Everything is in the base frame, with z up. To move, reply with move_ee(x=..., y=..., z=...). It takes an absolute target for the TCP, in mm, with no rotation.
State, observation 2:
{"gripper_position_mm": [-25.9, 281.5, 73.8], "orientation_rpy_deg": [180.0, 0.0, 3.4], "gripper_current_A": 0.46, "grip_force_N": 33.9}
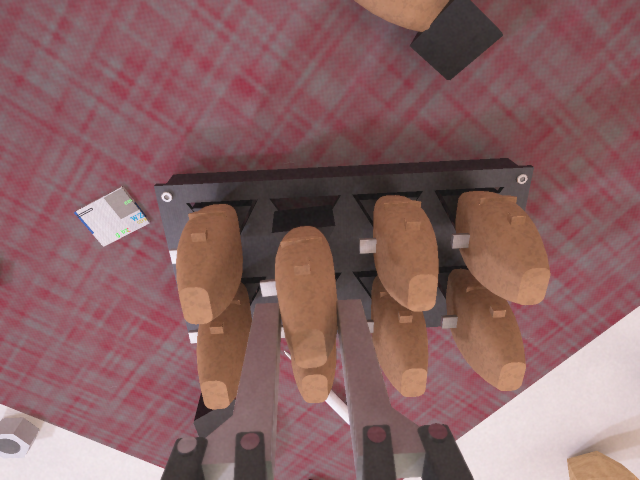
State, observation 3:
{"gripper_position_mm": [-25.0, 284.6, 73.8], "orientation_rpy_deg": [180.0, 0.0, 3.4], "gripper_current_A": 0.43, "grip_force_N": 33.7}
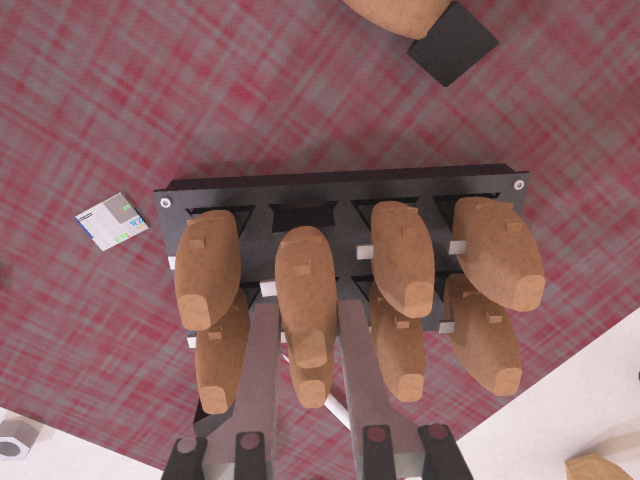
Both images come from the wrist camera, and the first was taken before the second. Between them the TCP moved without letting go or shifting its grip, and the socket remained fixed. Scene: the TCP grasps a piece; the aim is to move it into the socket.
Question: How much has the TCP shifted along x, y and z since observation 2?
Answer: [0.9, 3.1, 0.0]
